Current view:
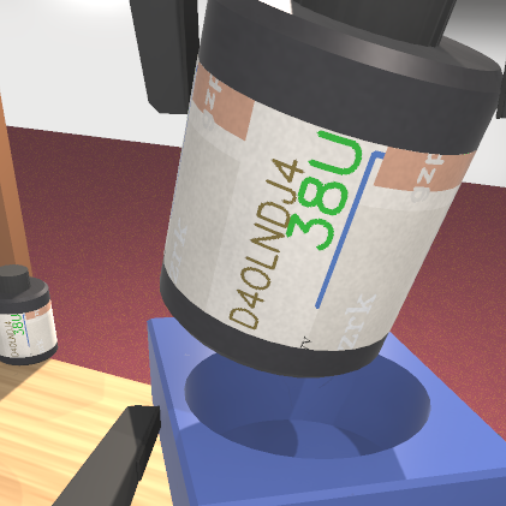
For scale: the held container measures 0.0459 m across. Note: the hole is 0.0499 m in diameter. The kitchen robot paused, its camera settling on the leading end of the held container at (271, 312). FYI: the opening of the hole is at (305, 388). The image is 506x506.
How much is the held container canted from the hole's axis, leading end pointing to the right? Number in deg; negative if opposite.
-13
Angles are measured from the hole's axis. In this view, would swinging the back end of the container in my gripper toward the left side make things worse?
No
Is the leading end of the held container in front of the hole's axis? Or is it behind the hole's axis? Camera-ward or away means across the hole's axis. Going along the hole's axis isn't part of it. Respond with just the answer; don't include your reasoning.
Behind
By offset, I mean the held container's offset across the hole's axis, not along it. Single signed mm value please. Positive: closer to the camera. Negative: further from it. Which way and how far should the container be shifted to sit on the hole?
6
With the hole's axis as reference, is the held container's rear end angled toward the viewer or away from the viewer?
Toward
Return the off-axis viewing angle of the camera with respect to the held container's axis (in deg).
61 degrees
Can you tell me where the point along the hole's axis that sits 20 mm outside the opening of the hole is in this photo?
(314, 294)
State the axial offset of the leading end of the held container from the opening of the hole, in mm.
14 mm
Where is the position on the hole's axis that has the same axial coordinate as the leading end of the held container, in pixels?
(311, 325)
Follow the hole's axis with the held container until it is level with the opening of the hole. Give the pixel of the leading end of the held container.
(268, 373)
